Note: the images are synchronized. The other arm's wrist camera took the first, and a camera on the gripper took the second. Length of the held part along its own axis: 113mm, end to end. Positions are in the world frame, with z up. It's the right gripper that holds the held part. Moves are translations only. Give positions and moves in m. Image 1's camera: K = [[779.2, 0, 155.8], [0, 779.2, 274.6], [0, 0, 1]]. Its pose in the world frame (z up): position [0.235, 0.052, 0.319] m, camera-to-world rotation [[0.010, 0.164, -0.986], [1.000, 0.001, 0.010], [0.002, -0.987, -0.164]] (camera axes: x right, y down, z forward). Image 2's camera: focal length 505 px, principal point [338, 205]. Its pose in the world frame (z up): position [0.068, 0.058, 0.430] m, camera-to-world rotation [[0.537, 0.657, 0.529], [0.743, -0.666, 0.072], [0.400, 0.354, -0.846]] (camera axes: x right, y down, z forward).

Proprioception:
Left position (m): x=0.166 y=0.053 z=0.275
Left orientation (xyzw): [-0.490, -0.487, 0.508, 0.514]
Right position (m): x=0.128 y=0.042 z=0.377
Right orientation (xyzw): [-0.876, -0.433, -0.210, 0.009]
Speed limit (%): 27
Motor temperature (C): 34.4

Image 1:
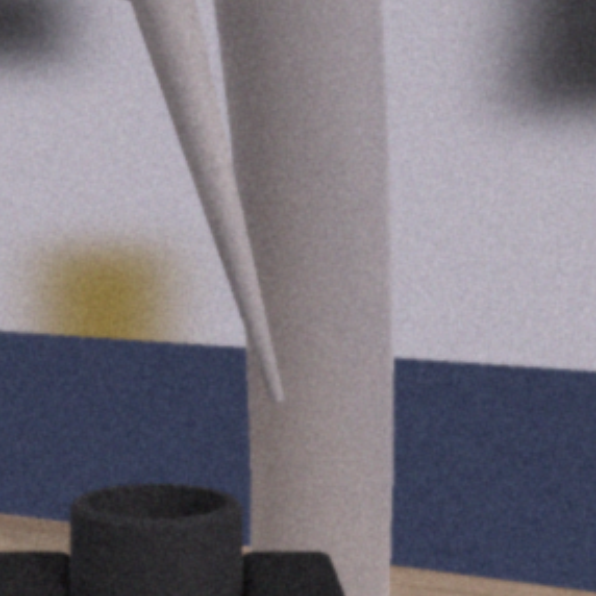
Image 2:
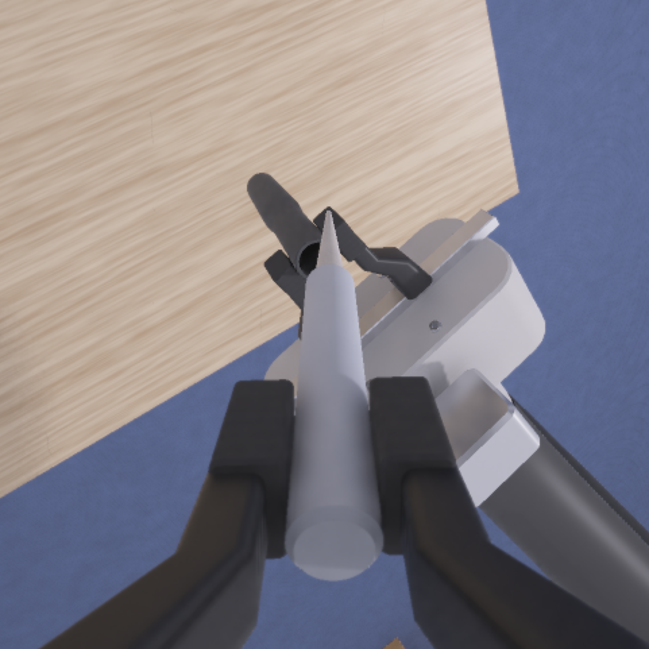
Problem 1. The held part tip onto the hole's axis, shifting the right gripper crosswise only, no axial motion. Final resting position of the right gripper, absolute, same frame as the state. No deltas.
x=0.141 y=0.029 z=0.380
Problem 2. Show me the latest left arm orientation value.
[-0.490, -0.487, 0.508, 0.514]
